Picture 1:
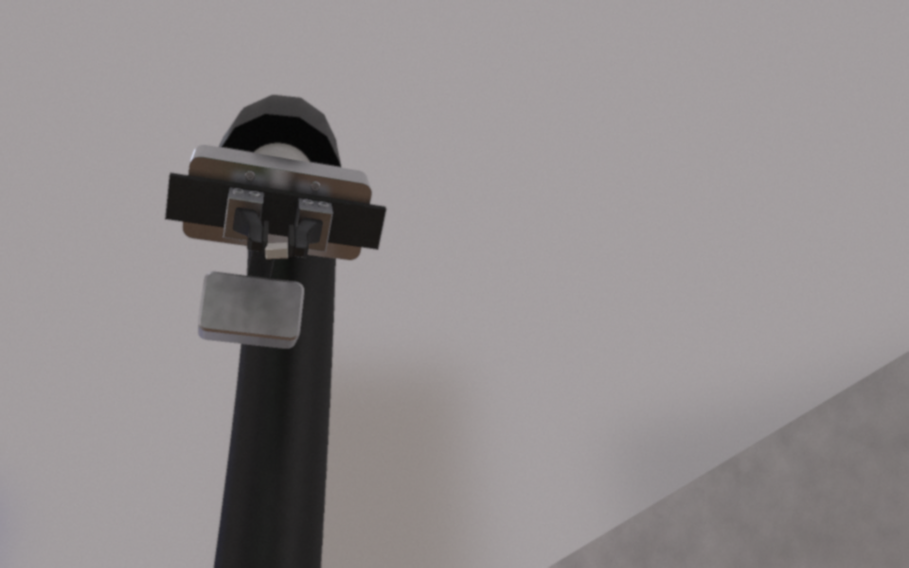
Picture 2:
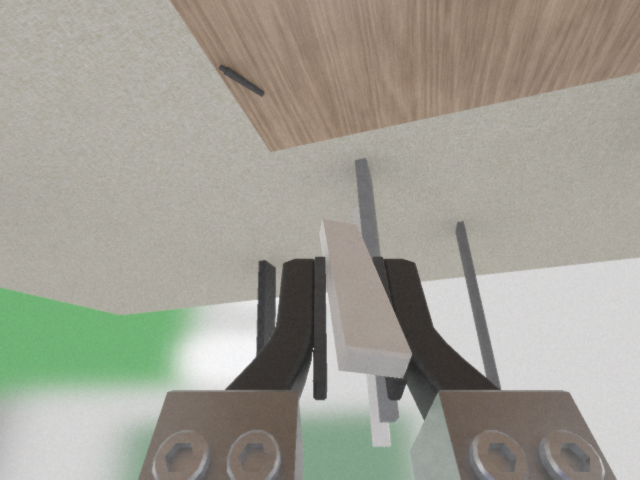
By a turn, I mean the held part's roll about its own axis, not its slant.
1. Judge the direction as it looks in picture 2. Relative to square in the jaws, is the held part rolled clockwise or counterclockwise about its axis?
clockwise

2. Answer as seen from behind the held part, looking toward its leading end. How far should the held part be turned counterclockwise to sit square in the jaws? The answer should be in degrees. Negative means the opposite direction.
11

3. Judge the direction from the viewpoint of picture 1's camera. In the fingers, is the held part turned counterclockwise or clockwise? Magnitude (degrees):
counterclockwise, 11 deg

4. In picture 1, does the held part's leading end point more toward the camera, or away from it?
toward
